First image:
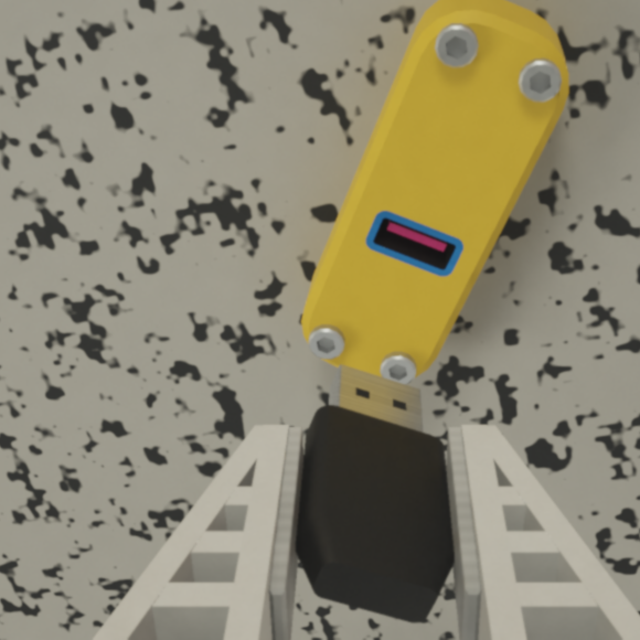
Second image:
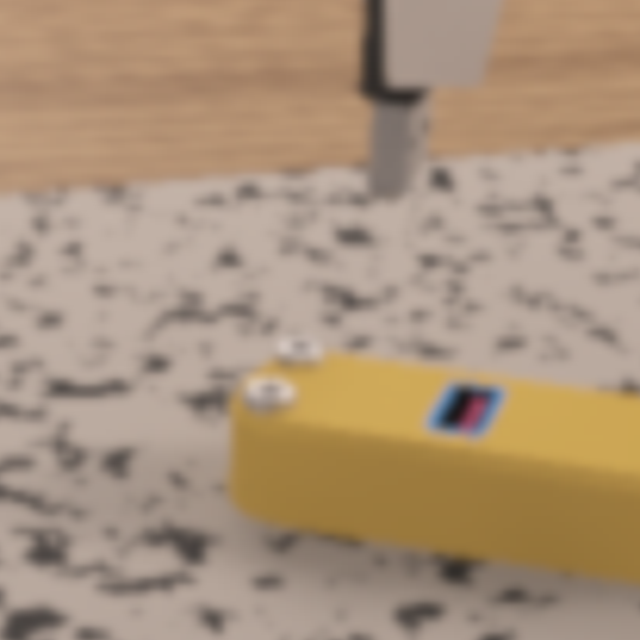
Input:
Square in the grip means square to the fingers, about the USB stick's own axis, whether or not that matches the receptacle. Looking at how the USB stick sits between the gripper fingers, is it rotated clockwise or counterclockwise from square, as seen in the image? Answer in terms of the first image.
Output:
Clockwise

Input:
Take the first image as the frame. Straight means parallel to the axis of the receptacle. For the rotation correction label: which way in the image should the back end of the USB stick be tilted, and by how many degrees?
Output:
Left, 5°

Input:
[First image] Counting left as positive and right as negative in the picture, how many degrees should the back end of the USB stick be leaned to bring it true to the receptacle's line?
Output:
5°

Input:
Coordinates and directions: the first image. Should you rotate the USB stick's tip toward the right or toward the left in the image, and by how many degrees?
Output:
Toward the right, 5°

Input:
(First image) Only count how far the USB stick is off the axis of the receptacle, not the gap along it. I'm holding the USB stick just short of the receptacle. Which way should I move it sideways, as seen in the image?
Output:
Right.

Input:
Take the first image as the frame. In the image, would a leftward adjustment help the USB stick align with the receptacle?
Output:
No

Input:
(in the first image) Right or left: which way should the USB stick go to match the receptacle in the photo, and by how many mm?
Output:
Right, 3.1 mm

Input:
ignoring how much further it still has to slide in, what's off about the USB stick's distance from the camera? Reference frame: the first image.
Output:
it's too far

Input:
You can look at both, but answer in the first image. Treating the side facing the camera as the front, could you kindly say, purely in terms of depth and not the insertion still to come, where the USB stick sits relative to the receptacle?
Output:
Behind it
